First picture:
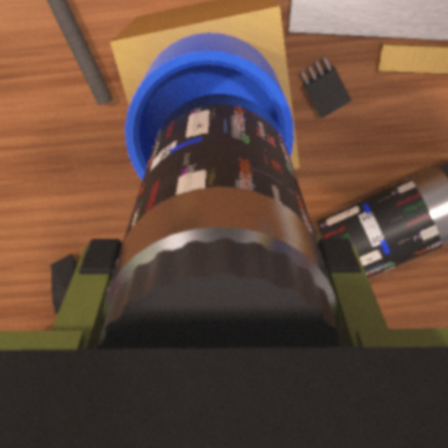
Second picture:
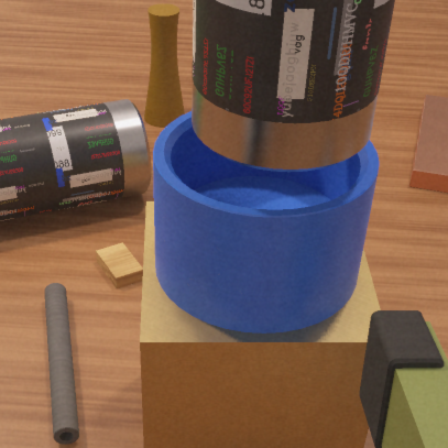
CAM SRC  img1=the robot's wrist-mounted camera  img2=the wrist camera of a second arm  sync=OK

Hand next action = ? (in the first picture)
Move the grasped container 4.1 mm left and 3.9 mm toward the camera. Then guide it straight in.
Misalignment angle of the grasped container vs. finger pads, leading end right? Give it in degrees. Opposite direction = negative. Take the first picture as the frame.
0
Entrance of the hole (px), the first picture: (209, 140)
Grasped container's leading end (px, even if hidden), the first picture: (219, 159)
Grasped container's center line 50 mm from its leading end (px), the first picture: (220, 219)
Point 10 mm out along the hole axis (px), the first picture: (209, 148)
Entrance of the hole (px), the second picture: (265, 151)
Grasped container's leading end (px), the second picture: (280, 127)
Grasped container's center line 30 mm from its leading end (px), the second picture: (290, 26)
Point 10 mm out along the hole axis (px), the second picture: (268, 121)
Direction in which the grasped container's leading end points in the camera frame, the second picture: [-0.01, 0.74, 0.68]
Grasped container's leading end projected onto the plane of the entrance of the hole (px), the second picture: (277, 159)
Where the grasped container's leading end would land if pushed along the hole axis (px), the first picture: (219, 149)
